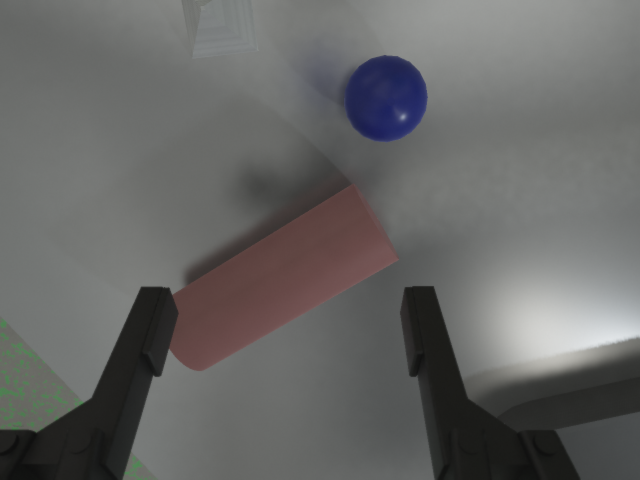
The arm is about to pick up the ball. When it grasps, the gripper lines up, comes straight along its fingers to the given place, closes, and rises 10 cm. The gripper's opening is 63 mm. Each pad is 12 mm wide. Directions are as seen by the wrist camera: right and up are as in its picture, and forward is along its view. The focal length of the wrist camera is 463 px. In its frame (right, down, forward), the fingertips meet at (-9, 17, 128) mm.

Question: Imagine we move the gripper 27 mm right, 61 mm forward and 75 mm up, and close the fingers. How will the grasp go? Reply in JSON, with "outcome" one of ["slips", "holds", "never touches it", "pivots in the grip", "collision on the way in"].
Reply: {"outcome": "holds"}

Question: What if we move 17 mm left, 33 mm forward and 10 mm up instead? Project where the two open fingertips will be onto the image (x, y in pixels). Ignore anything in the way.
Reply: (155, 259) and (336, 259)

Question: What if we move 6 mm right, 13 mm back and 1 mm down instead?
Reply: (183, 309) and (435, 309)
